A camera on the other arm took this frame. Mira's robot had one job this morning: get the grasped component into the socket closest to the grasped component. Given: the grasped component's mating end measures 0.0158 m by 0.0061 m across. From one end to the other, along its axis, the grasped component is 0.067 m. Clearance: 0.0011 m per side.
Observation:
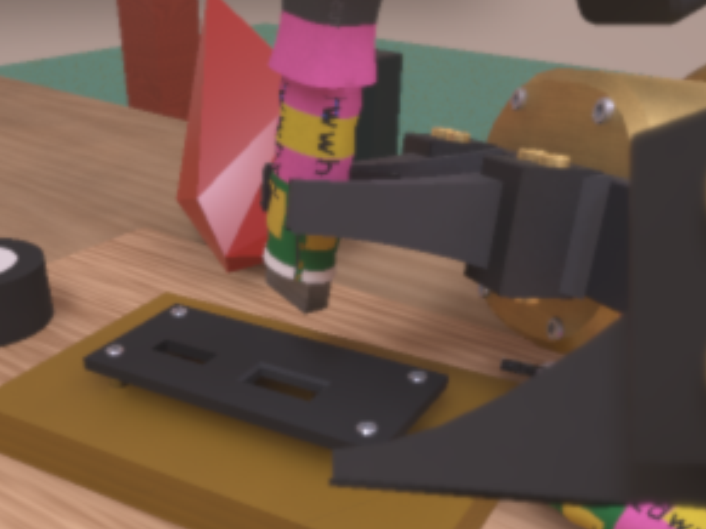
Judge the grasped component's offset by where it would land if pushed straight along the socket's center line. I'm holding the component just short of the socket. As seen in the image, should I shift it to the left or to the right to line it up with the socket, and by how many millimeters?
To the left, 3 mm
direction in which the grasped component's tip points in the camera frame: [-0.11, 0.79, 0.60]
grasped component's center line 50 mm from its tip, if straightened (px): (293, 56)

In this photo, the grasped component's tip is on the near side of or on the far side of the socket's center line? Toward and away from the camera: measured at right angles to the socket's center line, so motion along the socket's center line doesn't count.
far side

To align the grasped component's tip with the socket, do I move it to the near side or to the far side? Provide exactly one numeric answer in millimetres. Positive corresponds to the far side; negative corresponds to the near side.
-5
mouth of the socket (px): (283, 381)
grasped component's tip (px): (295, 296)
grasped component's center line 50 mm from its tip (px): (323, 61)
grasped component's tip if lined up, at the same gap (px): (282, 306)

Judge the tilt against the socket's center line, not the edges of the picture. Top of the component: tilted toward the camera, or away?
Toward

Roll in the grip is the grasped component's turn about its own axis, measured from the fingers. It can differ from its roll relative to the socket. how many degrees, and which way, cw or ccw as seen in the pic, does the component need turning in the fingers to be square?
21° cw

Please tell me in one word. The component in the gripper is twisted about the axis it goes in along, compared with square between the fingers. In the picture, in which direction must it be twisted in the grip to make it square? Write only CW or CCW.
CW
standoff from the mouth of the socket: 19 mm

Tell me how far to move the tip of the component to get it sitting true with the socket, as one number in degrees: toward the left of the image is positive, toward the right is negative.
-6°

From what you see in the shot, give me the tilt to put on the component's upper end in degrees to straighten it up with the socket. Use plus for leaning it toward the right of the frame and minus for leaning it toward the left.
-6°

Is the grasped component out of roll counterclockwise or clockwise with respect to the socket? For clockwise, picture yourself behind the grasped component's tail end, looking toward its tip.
clockwise

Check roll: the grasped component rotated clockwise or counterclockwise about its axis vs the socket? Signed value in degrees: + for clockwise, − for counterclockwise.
+24
